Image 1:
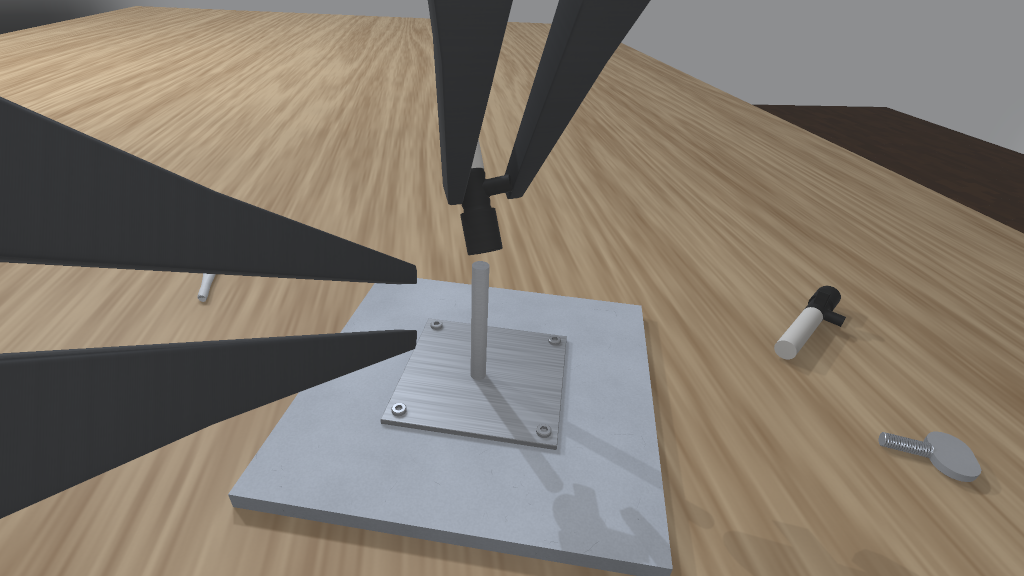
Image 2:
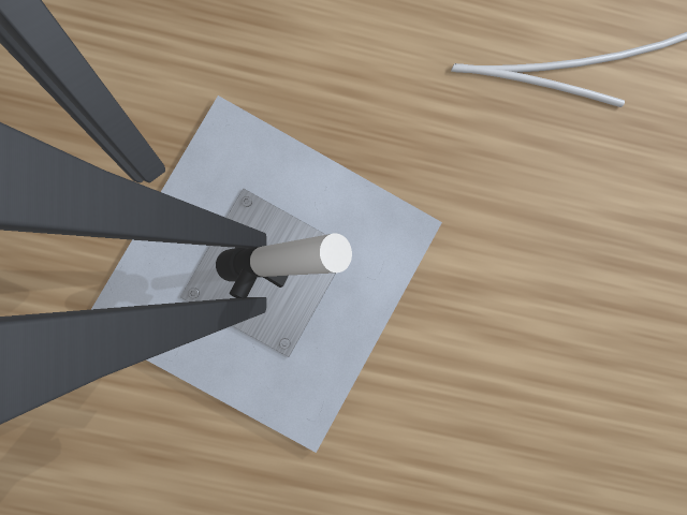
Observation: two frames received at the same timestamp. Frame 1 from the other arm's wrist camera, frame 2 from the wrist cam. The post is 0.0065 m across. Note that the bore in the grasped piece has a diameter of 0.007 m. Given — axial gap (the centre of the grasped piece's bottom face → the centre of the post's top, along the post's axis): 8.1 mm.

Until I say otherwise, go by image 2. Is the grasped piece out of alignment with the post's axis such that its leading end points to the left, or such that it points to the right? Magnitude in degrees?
34° left
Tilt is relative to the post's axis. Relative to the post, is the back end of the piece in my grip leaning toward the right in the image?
Yes
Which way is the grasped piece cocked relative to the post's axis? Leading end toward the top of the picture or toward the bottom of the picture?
down
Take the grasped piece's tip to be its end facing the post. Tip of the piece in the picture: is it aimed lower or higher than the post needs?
lower
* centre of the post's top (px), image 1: [480, 265]
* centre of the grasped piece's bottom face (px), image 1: [485, 252]
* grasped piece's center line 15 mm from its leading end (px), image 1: [477, 210]
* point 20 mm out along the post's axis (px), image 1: [481, 215]
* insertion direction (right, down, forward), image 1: [-0.05, 0.84, 0.54]
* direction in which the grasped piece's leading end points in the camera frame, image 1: [0.18, 0.98, 0.03]
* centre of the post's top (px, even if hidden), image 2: [247, 265]
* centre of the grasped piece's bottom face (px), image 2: [231, 265]
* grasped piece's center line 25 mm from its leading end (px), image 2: [259, 262]
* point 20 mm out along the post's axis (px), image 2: [237, 264]
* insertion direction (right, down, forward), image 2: [-0.05, 0.04, 1.00]
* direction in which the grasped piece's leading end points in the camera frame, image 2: [-0.60, 0.06, 0.80]
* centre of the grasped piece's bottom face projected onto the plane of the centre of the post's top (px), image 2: [235, 265]
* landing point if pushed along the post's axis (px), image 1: [484, 271]
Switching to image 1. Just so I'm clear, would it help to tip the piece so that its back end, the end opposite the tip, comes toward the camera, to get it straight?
Yes
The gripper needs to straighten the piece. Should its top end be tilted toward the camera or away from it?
toward
